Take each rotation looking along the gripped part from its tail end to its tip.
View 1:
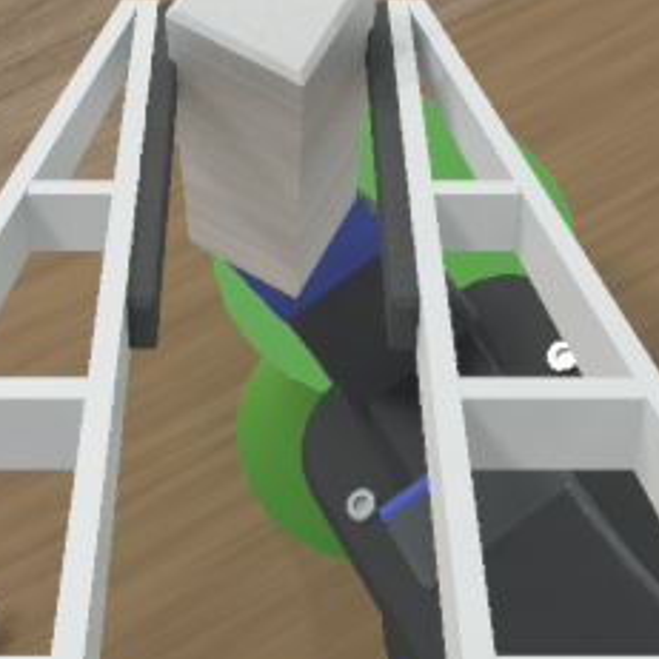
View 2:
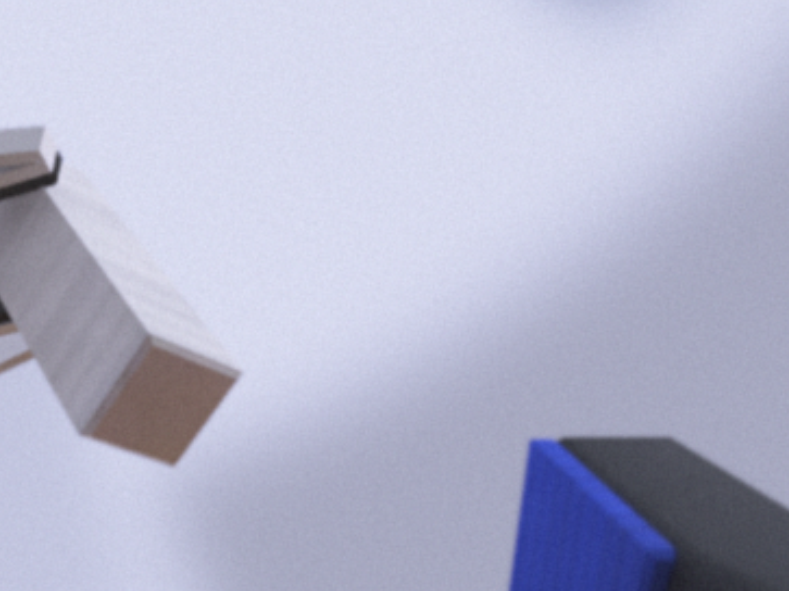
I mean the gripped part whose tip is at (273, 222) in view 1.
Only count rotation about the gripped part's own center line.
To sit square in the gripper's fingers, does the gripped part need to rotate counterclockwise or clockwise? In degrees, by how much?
counterclockwise, 30 degrees
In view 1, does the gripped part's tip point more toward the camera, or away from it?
away
